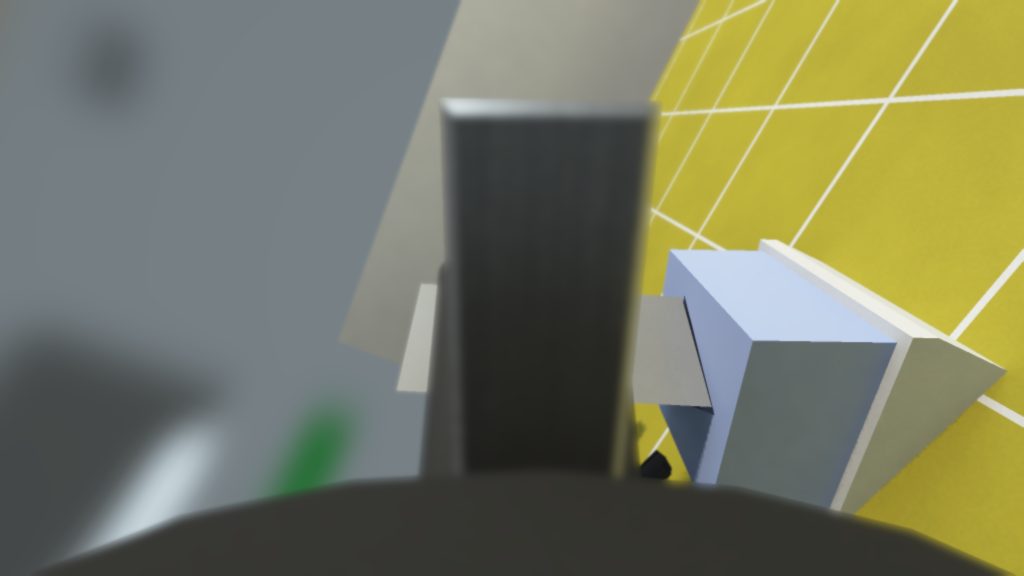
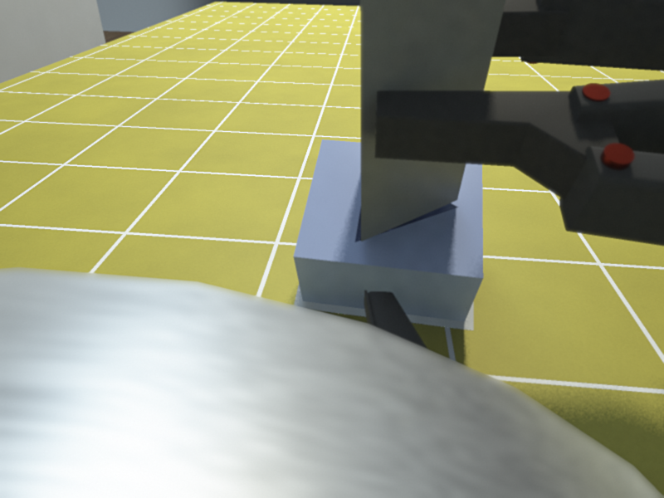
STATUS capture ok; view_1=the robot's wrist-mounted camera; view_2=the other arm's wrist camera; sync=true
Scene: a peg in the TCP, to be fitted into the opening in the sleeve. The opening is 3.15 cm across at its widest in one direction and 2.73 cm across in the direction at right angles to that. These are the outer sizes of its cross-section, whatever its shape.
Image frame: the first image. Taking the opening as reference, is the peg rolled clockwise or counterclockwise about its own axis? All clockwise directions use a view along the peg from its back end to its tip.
Counterclockwise

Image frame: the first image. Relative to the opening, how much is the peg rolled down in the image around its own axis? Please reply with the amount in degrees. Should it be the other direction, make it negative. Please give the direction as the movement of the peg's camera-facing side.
-6

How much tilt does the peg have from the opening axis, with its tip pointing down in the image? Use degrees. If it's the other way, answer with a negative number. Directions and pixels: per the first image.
2

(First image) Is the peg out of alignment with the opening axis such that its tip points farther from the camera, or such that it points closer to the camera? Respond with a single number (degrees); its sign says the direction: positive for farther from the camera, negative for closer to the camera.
1

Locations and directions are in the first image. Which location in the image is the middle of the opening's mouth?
(686, 367)

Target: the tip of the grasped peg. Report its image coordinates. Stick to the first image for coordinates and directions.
(683, 366)

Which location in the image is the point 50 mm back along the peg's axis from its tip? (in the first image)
(483, 356)

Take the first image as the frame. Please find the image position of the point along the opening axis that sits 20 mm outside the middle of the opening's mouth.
(605, 365)

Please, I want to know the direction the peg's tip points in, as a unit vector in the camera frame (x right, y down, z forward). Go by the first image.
[1.00, 0.05, 0.00]

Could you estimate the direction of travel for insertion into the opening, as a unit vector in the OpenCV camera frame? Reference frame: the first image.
[1.00, 0.02, -0.01]

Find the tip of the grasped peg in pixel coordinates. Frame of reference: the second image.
(393, 199)

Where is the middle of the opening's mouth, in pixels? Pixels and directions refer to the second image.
(393, 201)

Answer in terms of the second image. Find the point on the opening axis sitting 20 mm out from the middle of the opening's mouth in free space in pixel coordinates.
(398, 150)

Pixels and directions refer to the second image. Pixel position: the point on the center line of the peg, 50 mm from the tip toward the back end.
(407, 33)

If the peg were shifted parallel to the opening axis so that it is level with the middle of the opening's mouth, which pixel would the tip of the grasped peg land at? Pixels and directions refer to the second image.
(393, 200)

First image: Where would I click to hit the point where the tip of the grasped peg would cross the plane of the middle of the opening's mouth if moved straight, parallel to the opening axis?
(686, 366)

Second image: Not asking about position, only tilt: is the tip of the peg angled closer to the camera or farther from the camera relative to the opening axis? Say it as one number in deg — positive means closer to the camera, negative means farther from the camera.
2
